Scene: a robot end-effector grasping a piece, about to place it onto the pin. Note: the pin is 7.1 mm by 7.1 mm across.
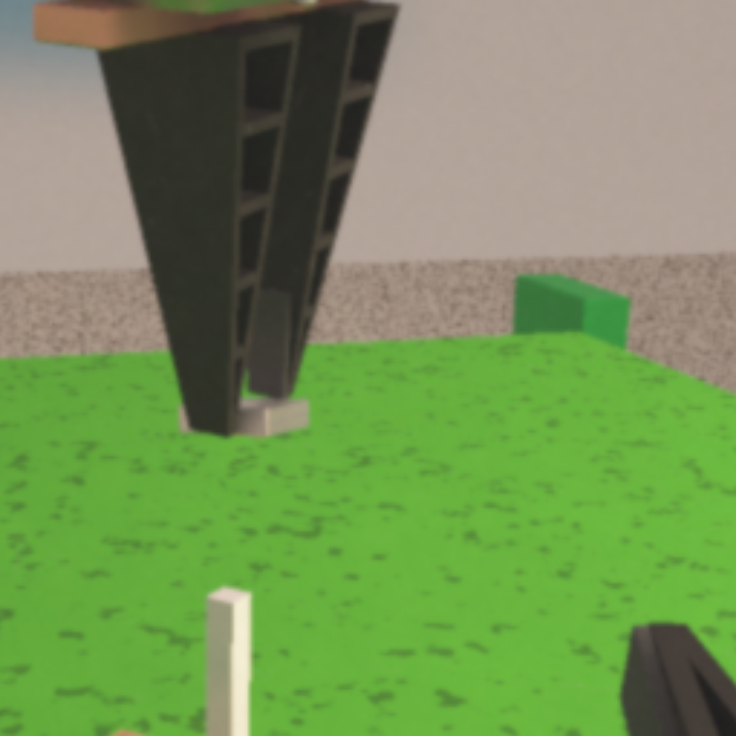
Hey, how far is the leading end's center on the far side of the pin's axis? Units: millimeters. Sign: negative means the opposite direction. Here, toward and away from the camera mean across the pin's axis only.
-2.1
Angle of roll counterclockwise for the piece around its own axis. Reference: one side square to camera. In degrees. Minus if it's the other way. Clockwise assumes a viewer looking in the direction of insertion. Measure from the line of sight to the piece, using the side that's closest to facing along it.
-28
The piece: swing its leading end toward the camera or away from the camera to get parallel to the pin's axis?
Away
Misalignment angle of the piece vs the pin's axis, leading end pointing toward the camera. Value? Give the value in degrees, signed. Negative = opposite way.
9
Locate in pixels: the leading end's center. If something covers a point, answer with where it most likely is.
(245, 429)
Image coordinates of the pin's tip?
(228, 595)
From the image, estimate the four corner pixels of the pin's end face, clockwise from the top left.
(207, 596), (224, 587), (250, 593), (233, 603)
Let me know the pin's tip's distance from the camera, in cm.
33.7 cm
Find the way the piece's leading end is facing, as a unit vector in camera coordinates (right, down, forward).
[0.01, 0.99, 0.17]
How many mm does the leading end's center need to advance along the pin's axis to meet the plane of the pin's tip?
39.5 mm
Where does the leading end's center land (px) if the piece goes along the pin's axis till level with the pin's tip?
(242, 598)
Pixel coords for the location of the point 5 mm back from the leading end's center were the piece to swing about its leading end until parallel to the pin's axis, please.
(245, 407)
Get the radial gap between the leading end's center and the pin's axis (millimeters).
3.8 mm
